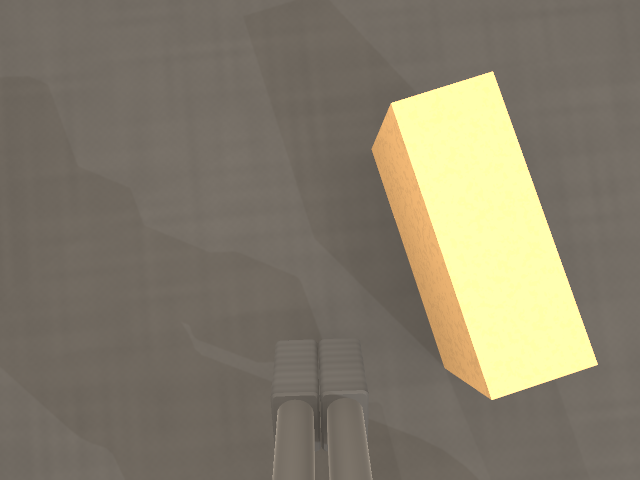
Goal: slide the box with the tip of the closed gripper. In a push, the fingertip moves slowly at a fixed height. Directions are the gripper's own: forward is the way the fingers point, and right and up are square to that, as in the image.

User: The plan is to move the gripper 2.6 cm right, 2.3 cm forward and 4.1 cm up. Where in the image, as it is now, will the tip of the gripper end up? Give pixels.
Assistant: [415, 177]

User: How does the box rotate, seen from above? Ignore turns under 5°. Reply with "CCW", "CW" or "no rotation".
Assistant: CW

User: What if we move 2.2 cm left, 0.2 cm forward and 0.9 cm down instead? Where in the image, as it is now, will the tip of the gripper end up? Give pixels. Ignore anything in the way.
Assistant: [236, 392]

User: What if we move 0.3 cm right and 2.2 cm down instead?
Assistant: [333, 430]
